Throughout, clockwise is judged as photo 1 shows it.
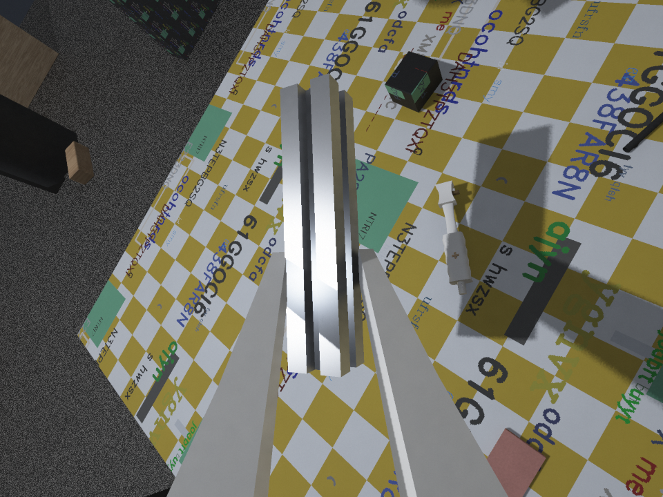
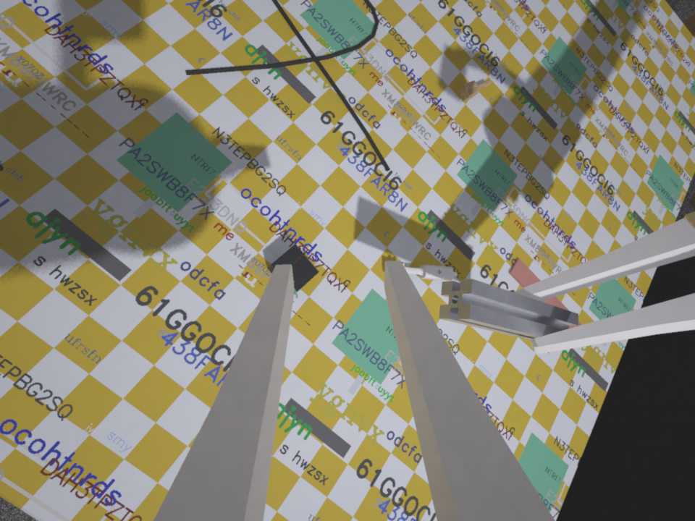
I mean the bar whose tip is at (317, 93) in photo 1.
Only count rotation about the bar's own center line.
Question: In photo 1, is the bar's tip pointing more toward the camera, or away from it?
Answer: Away

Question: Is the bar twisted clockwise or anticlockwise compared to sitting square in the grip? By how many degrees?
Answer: Anticlockwise, 28.4 degrees

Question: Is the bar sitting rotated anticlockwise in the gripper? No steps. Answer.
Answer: Yes
